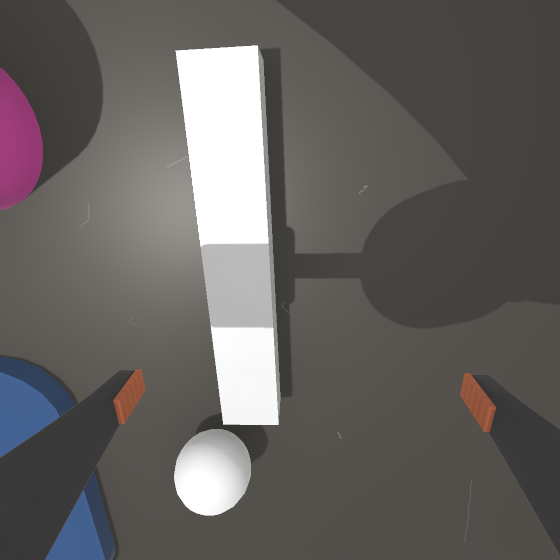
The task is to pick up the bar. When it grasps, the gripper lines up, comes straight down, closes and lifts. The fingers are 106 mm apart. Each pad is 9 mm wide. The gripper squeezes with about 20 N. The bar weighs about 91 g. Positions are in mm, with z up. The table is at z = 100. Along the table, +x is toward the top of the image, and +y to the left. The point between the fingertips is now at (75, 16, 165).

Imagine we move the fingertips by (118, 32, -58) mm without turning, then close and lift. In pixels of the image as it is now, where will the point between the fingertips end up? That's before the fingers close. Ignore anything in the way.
(218, 18)

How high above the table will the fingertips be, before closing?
7 mm

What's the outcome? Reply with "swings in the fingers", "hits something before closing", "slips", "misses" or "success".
misses
